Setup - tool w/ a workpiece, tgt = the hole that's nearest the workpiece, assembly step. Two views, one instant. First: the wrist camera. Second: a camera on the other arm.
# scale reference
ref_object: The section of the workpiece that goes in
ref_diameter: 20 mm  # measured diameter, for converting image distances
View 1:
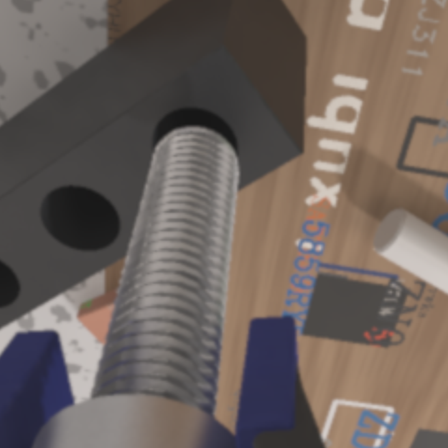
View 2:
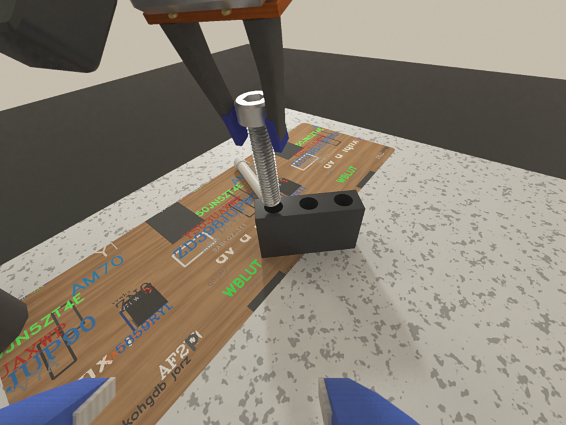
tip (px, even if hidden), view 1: (196, 164)
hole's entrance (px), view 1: (195, 147)
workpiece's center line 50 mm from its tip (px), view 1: (173, 297)
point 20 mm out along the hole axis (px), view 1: (184, 193)
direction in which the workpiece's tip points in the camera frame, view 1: [0.00, -0.66, 0.75]
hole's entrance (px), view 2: (273, 206)
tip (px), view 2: (271, 200)
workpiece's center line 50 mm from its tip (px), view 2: (264, 160)
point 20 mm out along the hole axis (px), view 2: (272, 192)
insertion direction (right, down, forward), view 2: [0.04, 0.72, 0.70]
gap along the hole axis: 8.8 mm
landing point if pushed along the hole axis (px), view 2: (272, 206)
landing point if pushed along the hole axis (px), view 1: (200, 144)

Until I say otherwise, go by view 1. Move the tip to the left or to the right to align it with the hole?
left

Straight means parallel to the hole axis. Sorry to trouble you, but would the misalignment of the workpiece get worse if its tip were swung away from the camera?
Yes

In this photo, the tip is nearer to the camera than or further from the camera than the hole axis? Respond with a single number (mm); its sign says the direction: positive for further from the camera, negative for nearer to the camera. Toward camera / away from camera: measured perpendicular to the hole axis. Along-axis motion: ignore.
-1.1

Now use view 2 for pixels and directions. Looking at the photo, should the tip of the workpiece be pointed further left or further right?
It should be pointed further left.
